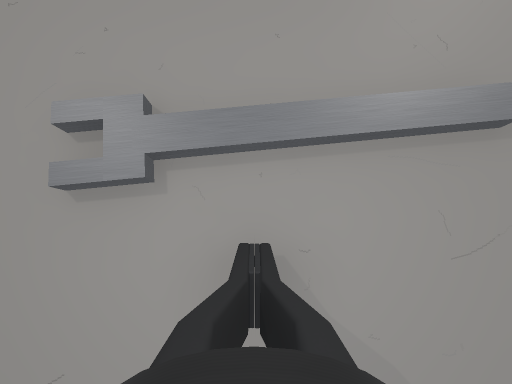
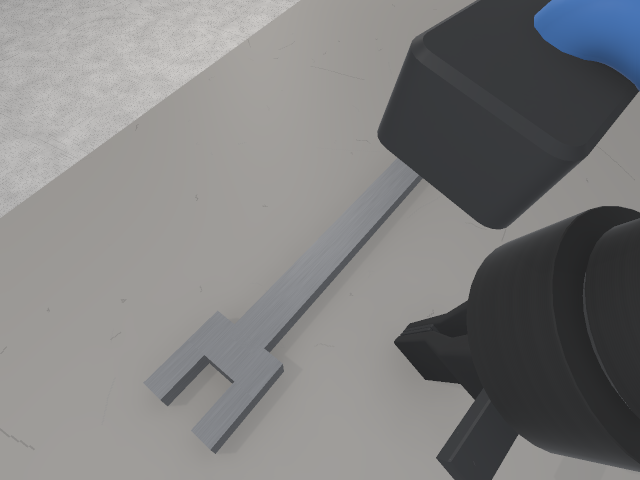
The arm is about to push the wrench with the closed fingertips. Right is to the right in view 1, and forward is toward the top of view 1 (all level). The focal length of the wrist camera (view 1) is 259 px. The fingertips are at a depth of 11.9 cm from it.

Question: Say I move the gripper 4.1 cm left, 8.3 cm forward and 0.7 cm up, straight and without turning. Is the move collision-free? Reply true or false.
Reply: false

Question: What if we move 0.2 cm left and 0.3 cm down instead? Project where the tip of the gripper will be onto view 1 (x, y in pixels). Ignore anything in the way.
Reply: [250, 266]

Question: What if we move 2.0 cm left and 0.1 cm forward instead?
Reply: [211, 264]

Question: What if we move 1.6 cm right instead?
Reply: [288, 267]

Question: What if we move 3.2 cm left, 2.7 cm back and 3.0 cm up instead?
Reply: [155, 363]

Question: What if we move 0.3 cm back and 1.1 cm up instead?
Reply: [254, 277]
